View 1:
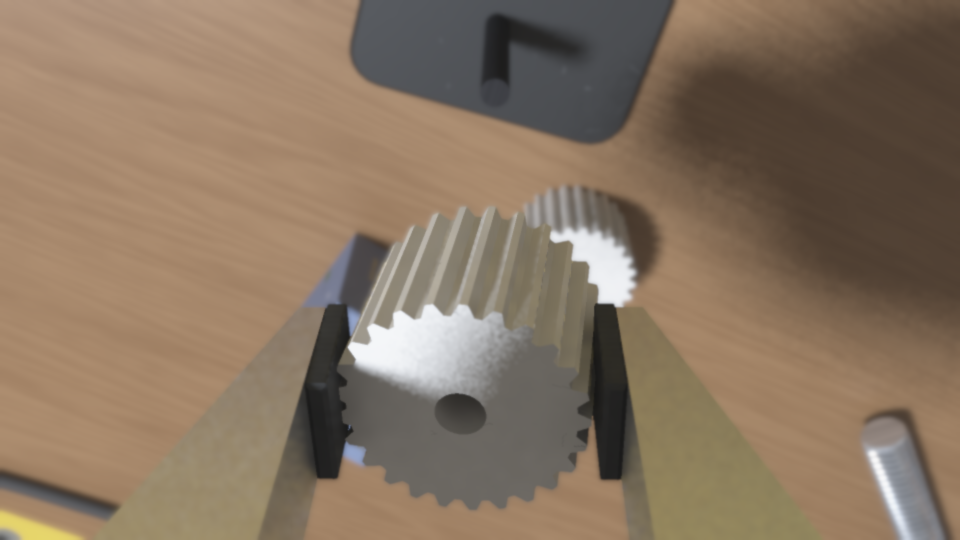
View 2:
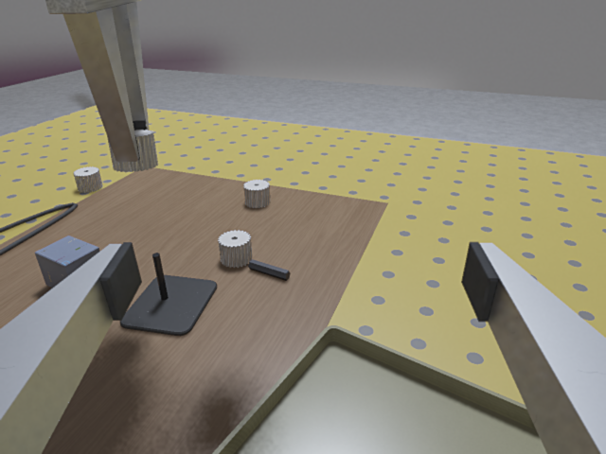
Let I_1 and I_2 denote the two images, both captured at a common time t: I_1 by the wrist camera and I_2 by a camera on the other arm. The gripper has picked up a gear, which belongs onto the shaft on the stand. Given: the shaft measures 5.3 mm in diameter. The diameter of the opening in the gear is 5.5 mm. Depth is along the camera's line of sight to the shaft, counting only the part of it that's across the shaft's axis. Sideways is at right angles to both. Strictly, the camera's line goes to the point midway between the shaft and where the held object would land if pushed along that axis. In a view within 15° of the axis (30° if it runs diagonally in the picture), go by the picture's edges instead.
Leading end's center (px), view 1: (488, 305)
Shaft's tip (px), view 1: (494, 93)
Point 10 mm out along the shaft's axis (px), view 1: (494, 115)
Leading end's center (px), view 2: (136, 166)
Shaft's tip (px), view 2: (155, 254)
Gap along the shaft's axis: 67.1 mm
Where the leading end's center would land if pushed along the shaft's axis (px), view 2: (154, 254)
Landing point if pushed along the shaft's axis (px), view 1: (495, 100)
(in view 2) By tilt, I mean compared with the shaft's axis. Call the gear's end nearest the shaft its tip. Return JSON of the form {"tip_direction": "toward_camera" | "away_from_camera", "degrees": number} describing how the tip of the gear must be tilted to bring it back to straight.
{"tip_direction": "away_from_camera", "degrees": 7}
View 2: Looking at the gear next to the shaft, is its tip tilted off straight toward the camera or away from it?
Its tip is tilted off toward the camera.
